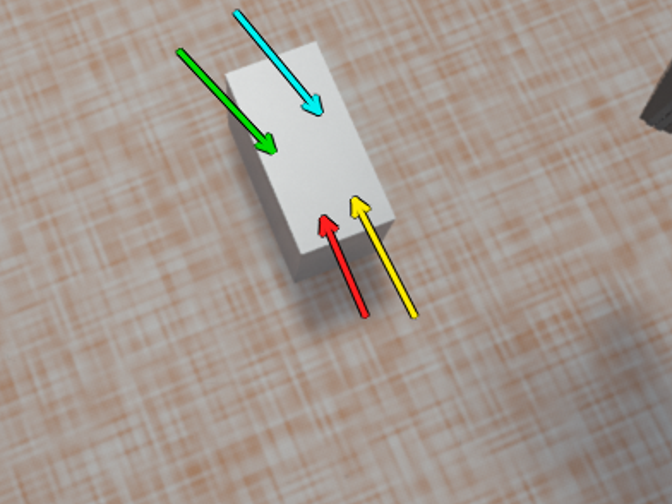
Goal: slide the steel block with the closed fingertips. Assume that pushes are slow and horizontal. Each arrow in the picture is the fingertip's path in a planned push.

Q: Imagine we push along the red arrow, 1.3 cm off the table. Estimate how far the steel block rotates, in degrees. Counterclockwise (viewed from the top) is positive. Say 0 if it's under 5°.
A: 0

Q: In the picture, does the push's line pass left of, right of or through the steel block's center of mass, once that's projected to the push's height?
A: Through it

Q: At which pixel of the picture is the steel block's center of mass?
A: (304, 167)

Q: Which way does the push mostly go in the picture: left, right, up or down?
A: up
